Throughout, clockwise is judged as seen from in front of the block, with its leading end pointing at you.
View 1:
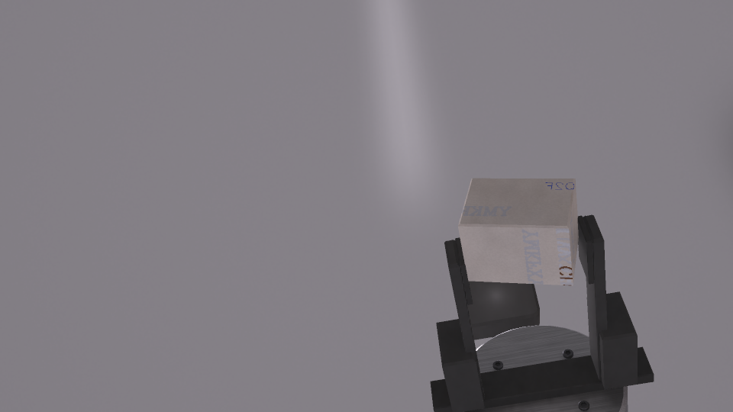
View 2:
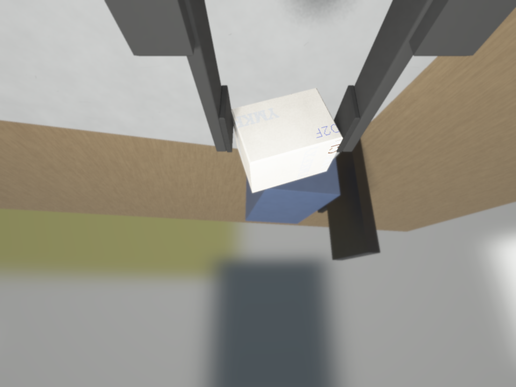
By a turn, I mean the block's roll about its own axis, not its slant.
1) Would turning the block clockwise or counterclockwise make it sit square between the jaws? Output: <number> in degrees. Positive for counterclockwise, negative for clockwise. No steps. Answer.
18
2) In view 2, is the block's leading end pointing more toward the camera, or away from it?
away
